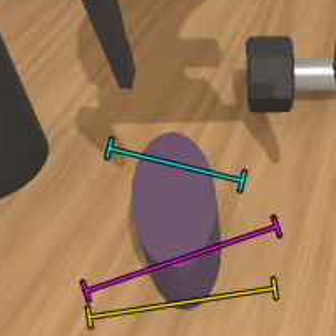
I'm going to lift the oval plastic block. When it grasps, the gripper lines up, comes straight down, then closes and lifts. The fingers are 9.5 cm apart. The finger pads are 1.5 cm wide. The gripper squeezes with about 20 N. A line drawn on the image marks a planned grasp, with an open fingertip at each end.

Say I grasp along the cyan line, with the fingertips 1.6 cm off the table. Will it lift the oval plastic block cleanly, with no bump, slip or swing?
No
